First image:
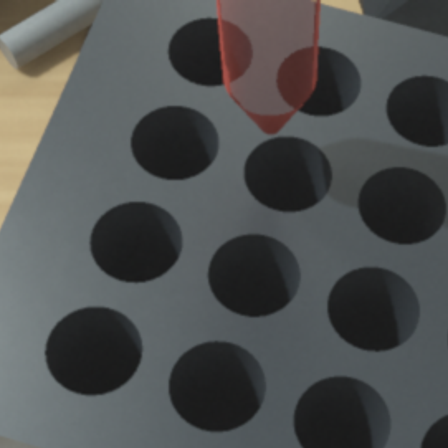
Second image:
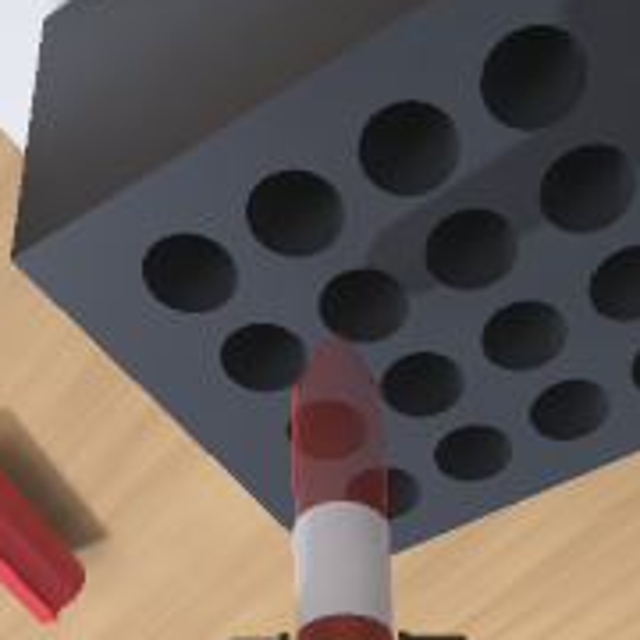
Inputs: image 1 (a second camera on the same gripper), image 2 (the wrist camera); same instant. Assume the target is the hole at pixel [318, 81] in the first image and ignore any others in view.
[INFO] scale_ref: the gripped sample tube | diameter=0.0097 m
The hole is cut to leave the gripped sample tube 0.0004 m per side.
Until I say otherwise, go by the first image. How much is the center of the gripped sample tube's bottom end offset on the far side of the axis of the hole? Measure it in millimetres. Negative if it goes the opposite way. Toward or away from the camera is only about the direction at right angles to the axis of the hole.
-11.5
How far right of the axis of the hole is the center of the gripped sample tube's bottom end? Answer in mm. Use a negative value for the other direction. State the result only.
-5.1
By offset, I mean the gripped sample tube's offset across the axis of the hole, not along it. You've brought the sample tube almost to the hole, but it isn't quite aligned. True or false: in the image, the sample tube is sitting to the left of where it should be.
True
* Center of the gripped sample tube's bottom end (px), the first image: (270, 125)
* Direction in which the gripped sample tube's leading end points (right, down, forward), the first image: [0.00, 0.31, 0.95]
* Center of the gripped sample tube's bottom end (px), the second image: (336, 340)
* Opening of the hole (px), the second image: (295, 215)
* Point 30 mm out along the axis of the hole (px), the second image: (302, 419)
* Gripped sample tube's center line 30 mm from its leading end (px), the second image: (342, 556)
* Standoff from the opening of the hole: 5.6 mm
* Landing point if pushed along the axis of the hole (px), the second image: (334, 306)
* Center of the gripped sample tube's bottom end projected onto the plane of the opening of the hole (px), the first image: (268, 154)
